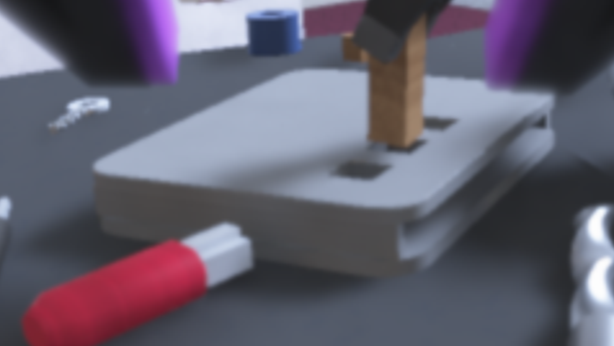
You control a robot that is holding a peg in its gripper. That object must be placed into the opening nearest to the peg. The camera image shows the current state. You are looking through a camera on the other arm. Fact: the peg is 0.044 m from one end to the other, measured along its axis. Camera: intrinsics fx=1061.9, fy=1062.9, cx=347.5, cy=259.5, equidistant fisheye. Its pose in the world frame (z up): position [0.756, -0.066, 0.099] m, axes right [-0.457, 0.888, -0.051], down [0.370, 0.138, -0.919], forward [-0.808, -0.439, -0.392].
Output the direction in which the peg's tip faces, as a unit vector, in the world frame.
[-0.04, -0.08, -1.00]
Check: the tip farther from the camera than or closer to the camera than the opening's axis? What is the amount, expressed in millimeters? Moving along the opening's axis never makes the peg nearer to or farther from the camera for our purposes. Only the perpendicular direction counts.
Unclear from this view: probably between 3.0 mm closer and 7.0 mm farther. I'd look again from closer, or from another side.
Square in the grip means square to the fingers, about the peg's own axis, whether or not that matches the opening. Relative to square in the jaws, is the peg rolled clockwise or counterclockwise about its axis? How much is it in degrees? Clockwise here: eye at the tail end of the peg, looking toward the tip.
Can't tell exactly from this view: somewhere between 12.0° clockwise and 18.0° counterclockwise. A closer look or another angle would help.
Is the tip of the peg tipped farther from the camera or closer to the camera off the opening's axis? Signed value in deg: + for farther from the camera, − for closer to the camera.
4.1
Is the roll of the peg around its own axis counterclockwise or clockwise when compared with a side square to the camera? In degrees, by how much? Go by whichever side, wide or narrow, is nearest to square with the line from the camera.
Hard to tell from this view: somewhere between 42.0° clockwise and 13.0° clockwise. A closer look or another angle would help.
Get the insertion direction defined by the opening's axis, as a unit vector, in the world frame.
[0.00, 0.00, -1.00]
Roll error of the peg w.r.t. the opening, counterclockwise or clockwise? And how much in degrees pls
Hard to tell from this view: somewhere between 7.0° clockwise and 22.0° counterclockwise. I'd look again from closer, or from another side.
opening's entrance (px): [397, 144]
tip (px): [394, 137]
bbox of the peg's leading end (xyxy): [366, 127, 422, 147]
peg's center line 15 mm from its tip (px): [396, 83]
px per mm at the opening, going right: 3.8
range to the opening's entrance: 28.1 cm
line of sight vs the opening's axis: 73.0°
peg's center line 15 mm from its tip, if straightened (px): [392, 82]
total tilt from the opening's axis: 5.3°
